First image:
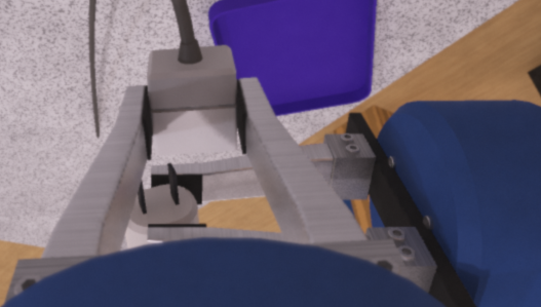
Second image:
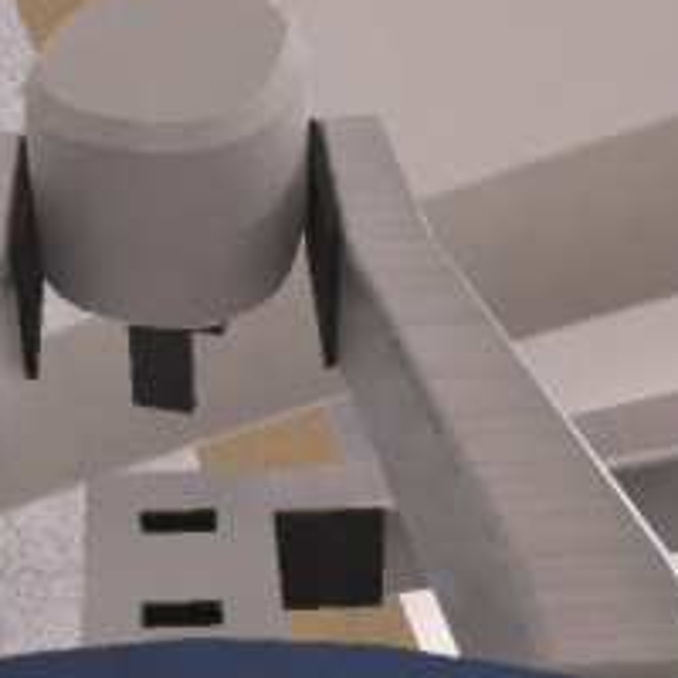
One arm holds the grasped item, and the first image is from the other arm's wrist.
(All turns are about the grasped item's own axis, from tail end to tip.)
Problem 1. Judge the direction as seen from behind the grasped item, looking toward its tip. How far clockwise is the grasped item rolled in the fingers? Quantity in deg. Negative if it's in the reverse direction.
+17
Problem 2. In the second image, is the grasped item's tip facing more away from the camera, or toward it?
away
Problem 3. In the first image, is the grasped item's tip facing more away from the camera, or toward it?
toward
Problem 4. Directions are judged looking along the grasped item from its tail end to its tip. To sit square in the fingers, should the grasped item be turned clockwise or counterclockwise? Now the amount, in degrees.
counterclockwise, 17°
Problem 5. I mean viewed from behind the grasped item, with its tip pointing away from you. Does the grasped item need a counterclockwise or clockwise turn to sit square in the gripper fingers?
counterclockwise
